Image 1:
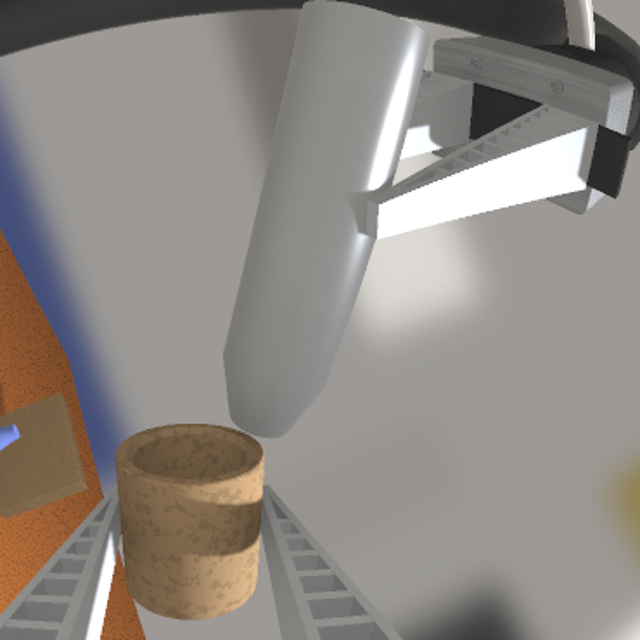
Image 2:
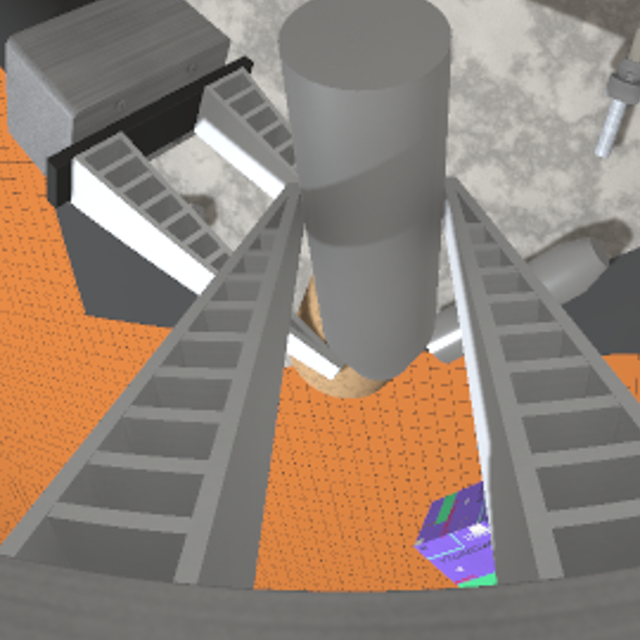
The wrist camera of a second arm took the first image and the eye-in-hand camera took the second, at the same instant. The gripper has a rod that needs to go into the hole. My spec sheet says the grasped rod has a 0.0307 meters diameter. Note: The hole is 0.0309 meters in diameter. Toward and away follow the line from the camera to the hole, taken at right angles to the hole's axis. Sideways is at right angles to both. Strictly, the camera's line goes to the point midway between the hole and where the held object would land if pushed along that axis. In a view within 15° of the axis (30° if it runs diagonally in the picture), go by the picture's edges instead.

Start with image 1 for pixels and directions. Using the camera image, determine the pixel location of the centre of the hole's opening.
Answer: [189, 449]
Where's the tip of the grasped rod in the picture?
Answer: [260, 418]
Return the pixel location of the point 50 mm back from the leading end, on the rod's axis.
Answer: [306, 261]
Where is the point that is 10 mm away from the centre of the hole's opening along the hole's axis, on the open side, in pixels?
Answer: [189, 415]
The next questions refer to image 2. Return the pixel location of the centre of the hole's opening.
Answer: [377, 284]
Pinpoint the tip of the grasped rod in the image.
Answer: [379, 352]
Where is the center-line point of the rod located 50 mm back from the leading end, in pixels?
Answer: [375, 252]
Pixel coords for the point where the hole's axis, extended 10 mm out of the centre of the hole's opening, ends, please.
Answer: [386, 267]
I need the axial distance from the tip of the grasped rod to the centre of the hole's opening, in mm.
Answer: 3.0 mm
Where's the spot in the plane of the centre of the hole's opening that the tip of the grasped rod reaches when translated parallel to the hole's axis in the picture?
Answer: [376, 356]
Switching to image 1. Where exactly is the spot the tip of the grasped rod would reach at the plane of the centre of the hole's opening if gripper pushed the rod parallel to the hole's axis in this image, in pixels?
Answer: [259, 428]
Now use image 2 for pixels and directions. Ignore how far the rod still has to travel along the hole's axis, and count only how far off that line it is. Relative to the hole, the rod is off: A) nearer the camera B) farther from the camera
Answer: A
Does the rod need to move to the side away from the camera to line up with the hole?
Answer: Yes
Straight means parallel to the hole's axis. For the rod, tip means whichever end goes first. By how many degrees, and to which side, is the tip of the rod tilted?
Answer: 16° to the right
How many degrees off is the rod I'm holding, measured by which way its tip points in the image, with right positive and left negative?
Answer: 16°
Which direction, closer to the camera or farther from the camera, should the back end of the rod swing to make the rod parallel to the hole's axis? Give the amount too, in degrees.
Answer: farther, 8 degrees
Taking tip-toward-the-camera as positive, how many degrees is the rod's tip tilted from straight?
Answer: -8 degrees
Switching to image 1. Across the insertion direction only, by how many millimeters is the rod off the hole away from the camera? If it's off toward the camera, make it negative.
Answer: +16.8 mm
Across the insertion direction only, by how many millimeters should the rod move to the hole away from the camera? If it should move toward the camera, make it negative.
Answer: -16.8 mm
